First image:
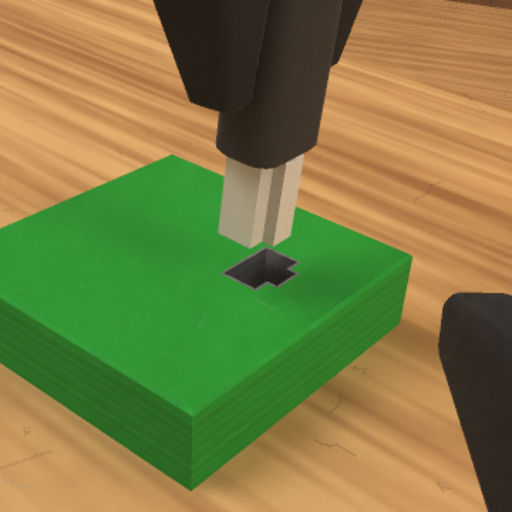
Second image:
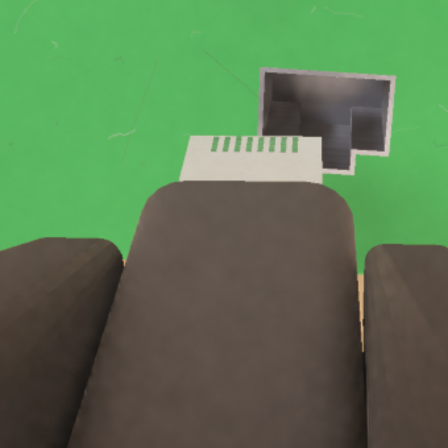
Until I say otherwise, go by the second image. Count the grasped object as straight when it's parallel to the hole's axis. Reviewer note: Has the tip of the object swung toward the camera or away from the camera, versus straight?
The tip has swung 3.2° toward the camera.

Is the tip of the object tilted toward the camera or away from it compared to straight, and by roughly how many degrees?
Toward the camera, 3.2°

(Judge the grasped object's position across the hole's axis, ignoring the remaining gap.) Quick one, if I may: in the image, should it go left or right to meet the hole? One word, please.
right

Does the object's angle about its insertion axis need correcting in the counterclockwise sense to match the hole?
No.

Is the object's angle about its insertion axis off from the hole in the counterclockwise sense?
Yes.

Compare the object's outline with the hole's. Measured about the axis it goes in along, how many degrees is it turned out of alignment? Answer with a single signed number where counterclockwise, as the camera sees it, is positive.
+2.8 degrees

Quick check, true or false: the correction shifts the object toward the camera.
True

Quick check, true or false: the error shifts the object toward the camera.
False

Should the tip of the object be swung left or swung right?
It should be swung right.
